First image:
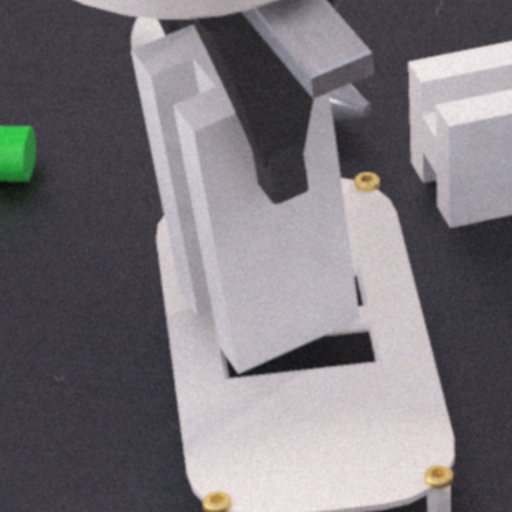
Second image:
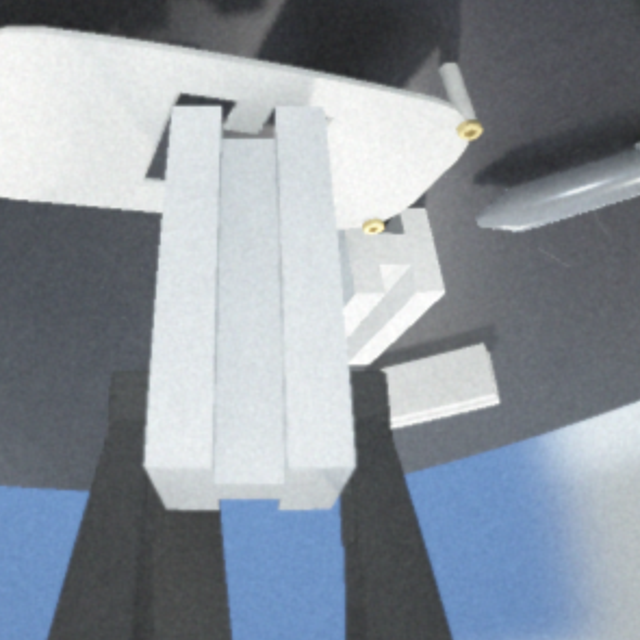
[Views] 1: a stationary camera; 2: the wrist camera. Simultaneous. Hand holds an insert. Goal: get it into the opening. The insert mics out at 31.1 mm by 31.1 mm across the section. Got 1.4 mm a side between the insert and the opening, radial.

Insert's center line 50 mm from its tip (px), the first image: (241, 145)
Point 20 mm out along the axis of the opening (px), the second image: (239, 228)

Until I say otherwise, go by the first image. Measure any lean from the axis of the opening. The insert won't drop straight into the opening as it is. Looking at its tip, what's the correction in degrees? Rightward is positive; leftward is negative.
-4°

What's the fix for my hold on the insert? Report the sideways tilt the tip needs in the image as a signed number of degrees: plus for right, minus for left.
-4°
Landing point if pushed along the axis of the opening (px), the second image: (246, 139)

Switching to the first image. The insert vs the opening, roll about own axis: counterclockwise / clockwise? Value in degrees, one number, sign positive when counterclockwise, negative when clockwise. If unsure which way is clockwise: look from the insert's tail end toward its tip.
20

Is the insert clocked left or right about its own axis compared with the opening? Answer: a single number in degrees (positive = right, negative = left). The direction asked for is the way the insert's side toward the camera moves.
20
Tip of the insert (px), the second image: (248, 155)
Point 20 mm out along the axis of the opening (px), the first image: (289, 253)
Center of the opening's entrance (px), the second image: (231, 152)

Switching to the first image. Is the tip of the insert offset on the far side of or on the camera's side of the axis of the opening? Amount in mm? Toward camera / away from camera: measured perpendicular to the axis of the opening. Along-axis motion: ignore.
Far side, 1.3 mm

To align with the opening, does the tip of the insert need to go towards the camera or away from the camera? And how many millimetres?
Towards, 1.3 mm
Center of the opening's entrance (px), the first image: (294, 322)

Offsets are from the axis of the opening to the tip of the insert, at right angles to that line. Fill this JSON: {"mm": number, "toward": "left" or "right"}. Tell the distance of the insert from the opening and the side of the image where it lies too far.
{"mm": 5.6, "toward": "left"}

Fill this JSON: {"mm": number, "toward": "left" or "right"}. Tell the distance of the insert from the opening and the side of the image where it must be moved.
{"mm": 5.6, "toward": "right"}
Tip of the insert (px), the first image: (269, 305)

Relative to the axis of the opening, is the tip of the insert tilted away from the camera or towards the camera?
Away

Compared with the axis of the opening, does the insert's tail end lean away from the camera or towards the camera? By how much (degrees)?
Towards, 8°
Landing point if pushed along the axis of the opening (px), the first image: (270, 320)
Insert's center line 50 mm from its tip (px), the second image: (249, 365)

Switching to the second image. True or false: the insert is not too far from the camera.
True
